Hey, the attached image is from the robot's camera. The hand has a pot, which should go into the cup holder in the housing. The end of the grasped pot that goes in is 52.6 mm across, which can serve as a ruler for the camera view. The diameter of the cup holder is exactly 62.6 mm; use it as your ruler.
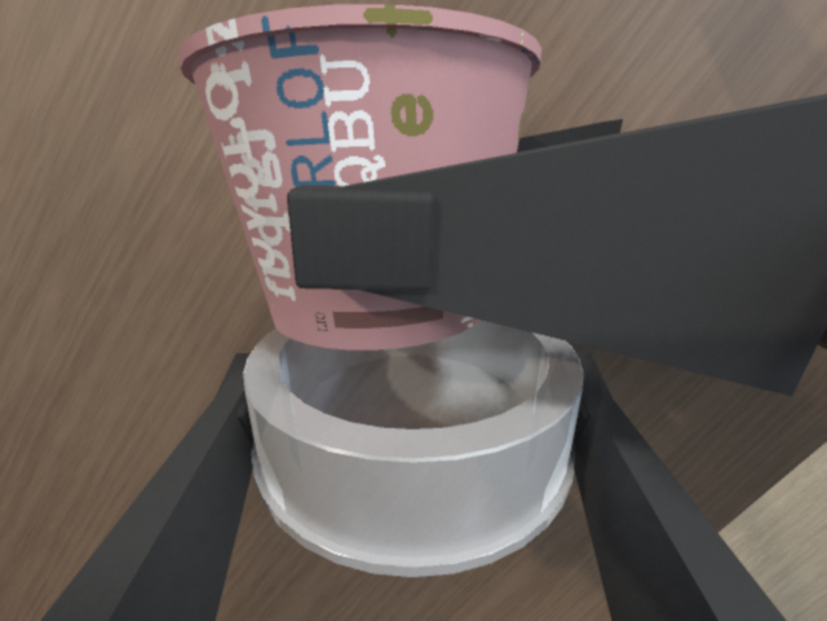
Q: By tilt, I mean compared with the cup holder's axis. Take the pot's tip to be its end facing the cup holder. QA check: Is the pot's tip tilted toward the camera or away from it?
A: The tip is tilted 2° toward the camera.

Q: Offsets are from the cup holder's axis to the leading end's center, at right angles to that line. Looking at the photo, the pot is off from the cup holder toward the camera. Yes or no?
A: No

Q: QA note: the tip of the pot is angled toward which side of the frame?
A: Right

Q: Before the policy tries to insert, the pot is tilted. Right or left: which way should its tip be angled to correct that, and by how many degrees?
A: Left, 2 degrees

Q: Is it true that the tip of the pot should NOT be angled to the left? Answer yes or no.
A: no

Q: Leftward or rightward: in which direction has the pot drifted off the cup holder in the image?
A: Leftward
